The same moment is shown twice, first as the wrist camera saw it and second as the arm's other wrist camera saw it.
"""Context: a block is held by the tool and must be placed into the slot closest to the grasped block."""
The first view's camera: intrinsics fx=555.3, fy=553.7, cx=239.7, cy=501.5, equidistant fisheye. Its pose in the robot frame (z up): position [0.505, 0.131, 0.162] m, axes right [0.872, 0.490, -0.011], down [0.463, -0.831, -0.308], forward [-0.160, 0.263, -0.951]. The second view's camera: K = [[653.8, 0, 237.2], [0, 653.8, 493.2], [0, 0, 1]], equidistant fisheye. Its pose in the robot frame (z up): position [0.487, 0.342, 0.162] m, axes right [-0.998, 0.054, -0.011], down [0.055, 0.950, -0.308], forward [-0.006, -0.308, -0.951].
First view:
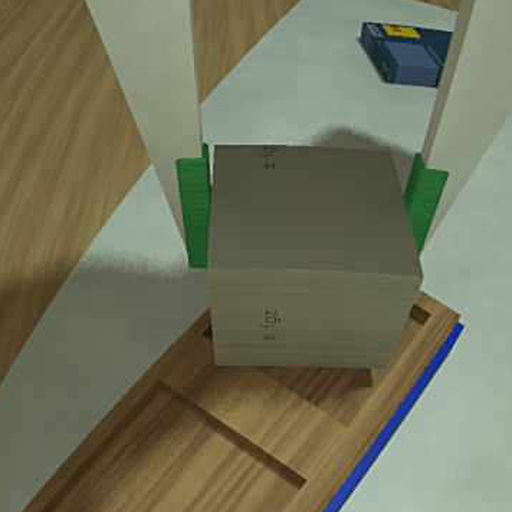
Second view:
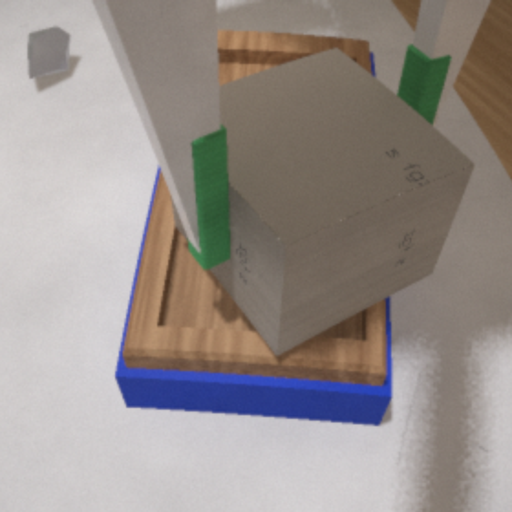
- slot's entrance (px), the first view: (321, 321)
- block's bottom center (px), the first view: (298, 299)
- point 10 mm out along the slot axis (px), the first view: (325, 301)
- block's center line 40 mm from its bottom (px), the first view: (310, 201)
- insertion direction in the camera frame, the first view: [0.01, 0.31, 0.95]
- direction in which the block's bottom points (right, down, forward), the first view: [0.01, 0.31, 0.95]
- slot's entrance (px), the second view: (268, 251)
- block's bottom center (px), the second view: (302, 246)
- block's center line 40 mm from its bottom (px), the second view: (315, 130)
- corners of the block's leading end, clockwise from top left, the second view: (174, 225), (322, 160), (432, 274), (276, 356)
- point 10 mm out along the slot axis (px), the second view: (269, 226)
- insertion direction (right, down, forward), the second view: [0.01, 0.31, 0.95]
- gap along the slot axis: 3.4 mm
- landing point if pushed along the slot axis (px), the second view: (301, 254)
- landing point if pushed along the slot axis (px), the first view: (297, 306)
